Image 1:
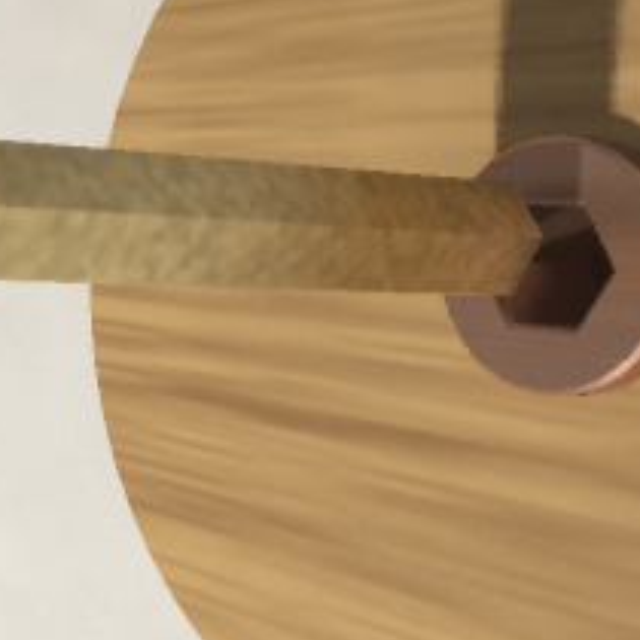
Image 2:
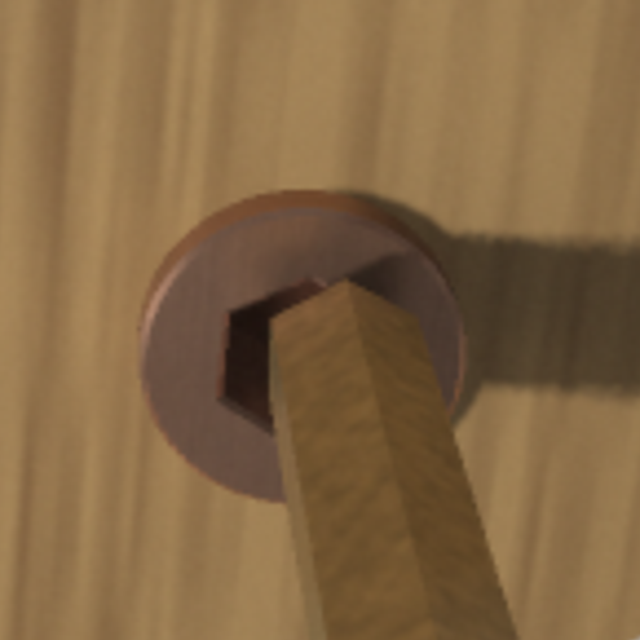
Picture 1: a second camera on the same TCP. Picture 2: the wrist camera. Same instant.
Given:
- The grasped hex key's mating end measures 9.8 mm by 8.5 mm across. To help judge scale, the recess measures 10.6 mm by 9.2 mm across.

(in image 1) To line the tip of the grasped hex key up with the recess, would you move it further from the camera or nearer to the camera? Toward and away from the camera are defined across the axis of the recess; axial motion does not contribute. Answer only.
Nearer
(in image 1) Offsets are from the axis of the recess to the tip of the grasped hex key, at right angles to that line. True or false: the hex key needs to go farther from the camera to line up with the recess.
False
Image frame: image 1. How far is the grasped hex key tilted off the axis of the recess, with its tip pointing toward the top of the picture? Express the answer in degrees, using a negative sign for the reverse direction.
-1
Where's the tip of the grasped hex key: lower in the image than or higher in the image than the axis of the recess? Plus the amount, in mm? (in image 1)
1.9 mm higher
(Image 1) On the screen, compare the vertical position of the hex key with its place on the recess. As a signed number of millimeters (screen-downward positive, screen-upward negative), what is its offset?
-1.9 mm
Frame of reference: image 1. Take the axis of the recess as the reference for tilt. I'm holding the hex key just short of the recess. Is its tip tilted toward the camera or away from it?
Away from the camera.
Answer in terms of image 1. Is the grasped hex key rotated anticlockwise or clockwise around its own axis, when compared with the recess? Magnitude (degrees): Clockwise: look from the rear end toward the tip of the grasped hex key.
4° anticlockwise
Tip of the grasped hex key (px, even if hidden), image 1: (489, 240)
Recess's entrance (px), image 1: (544, 266)
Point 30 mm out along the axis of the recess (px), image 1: (233, 262)
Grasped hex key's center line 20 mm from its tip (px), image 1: (295, 229)
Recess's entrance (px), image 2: (302, 362)
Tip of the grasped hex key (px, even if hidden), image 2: (341, 350)
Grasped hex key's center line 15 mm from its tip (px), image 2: (375, 492)
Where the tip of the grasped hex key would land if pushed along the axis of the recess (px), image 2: (337, 327)
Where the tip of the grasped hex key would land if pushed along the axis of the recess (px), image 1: (517, 240)
